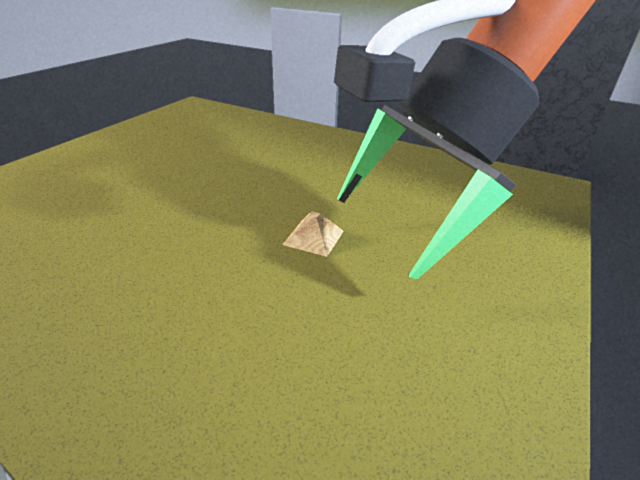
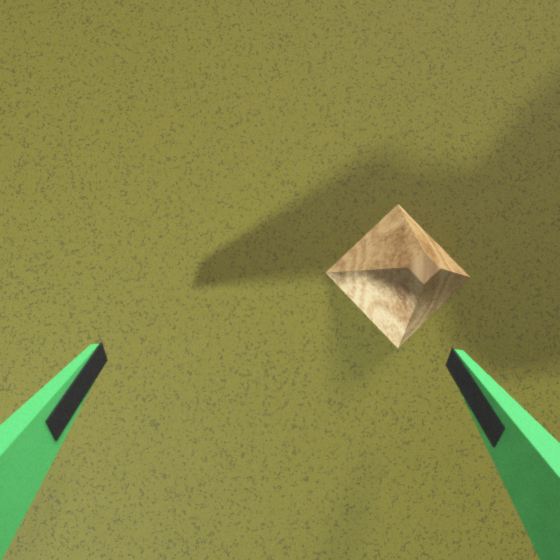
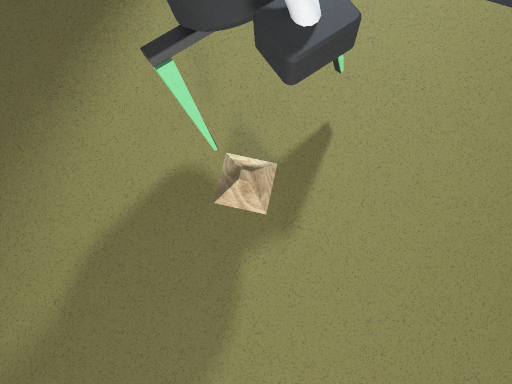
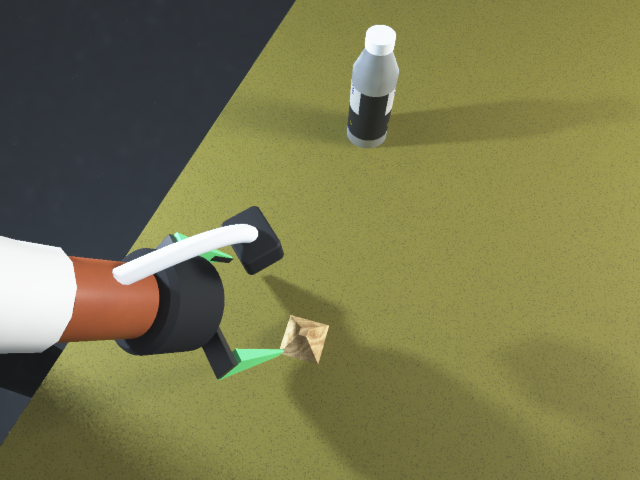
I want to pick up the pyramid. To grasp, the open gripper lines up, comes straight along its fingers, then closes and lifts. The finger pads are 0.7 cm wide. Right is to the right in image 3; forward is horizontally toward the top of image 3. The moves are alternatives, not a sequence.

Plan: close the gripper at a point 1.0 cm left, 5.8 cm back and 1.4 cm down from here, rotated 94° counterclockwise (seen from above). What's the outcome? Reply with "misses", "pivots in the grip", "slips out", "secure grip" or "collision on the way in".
slips out

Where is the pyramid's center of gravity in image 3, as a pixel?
[245, 180]

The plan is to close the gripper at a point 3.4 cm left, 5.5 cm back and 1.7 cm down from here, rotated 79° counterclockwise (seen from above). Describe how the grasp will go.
It slips out as the fingers close.

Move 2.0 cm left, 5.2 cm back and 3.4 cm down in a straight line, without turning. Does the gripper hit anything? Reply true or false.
true

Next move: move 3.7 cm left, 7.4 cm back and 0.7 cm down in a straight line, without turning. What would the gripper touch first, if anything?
Nothing

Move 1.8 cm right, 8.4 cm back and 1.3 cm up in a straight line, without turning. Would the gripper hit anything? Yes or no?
No
